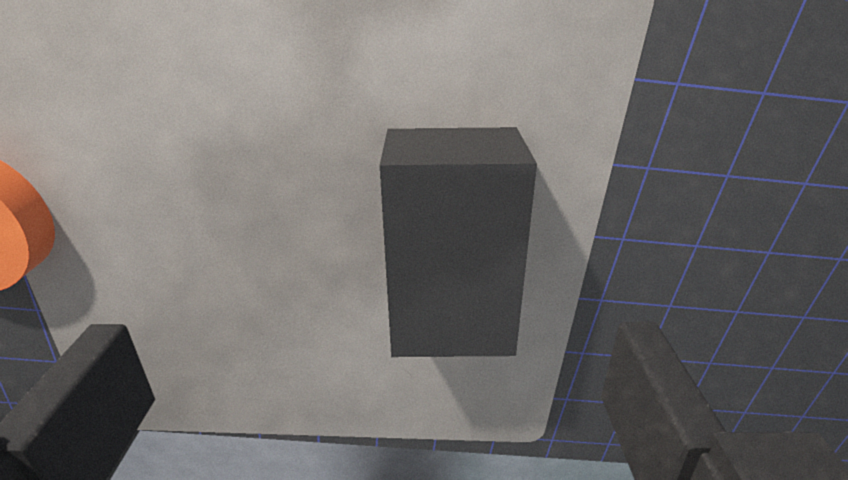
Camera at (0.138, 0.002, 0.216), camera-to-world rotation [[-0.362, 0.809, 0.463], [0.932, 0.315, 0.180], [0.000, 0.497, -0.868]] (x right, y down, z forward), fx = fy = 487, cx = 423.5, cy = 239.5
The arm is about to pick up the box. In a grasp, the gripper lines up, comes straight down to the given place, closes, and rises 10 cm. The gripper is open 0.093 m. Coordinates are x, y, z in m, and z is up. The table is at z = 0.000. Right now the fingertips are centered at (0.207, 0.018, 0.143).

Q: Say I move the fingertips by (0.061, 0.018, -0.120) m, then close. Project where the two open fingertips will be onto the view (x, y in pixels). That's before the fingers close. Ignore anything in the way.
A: (295, 281) and (490, 280)

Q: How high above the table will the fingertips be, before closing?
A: 0.024 m

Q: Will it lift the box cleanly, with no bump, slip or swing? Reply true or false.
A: false
